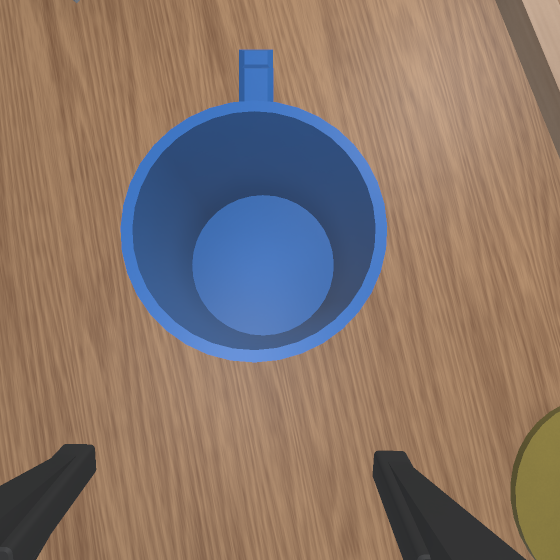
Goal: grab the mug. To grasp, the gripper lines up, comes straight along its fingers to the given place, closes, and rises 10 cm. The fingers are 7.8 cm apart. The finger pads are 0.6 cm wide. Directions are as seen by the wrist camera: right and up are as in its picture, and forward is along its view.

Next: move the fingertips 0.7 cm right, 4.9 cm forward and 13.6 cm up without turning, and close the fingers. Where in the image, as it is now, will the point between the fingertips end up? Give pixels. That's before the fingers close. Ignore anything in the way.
(266, 74)

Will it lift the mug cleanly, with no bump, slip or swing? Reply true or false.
true

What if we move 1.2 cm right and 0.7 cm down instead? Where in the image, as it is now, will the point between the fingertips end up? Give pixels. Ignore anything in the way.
(277, 484)

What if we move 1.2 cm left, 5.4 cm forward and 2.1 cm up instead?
(222, 349)

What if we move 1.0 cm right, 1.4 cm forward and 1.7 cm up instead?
(271, 387)
